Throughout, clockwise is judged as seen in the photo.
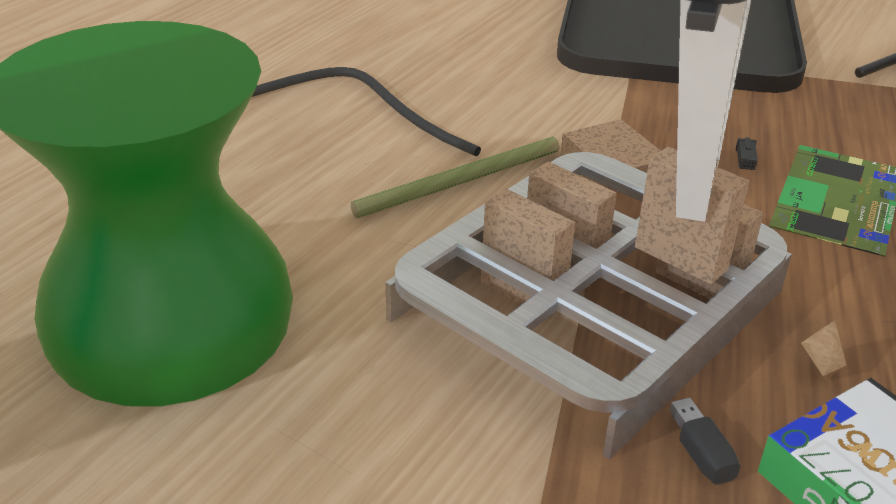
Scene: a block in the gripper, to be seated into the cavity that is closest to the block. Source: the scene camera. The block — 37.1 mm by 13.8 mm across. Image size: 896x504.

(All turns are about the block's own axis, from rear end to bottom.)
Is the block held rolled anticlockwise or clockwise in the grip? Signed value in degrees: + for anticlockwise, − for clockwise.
-23

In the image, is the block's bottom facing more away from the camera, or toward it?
Away

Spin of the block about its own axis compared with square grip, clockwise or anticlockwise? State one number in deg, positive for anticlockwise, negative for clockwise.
-23
